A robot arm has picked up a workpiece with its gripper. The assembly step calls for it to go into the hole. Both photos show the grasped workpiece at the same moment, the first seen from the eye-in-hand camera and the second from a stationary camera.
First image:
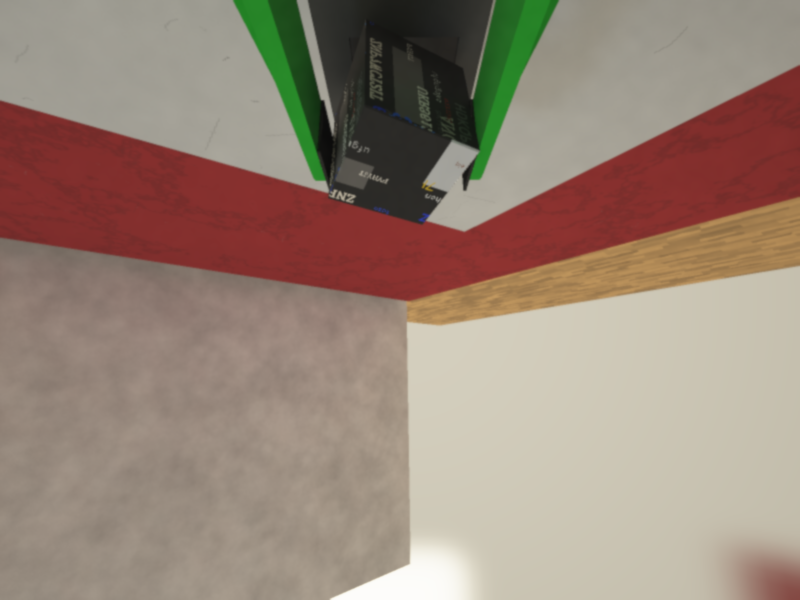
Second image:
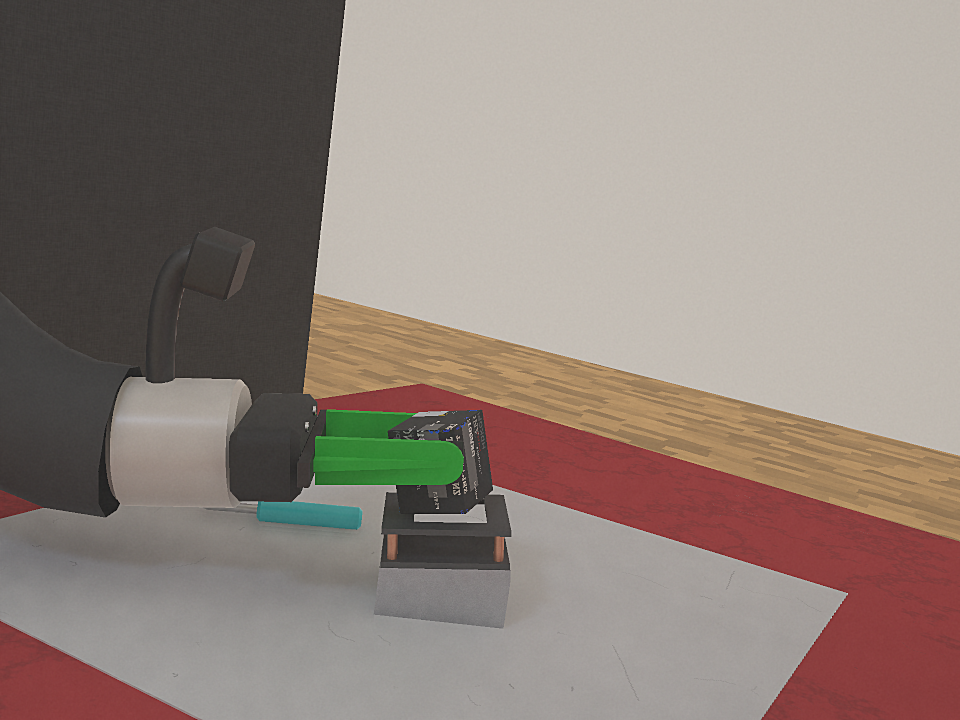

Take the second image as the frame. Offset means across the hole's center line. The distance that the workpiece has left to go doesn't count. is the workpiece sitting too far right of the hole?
no
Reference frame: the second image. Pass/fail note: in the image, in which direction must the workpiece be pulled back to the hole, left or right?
Right
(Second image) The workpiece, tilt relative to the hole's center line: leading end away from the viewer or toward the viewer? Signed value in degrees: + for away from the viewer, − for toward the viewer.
-1
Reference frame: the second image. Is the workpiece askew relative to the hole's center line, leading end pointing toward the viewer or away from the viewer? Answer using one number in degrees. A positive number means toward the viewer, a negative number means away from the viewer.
1
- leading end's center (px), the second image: (447, 502)
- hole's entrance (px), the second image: (450, 510)
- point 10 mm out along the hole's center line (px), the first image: (403, 106)
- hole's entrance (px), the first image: (403, 86)
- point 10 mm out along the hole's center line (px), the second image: (451, 491)
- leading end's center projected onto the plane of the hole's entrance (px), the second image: (447, 512)
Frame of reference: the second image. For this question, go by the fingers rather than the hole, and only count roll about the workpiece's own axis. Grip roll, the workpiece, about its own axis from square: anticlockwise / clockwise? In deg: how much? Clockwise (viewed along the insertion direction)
clockwise, 25 degrees
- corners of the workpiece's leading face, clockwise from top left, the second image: (401, 513), (430, 491), (492, 490), (465, 514)
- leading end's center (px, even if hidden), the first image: (395, 93)
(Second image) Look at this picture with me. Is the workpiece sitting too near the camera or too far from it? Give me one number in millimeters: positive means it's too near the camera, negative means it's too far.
+3.3 mm
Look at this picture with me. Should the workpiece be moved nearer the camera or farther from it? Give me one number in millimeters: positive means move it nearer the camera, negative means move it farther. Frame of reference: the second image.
-3.3 mm
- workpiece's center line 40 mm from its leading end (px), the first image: (398, 168)
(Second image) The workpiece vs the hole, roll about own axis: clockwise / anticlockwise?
clockwise
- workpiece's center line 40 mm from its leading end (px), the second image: (436, 427)
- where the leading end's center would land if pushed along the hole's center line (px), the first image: (395, 82)
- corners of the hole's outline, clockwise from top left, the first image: (348, 37), (459, 37), (445, 124), (360, 124)
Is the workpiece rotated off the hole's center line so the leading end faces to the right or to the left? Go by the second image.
right
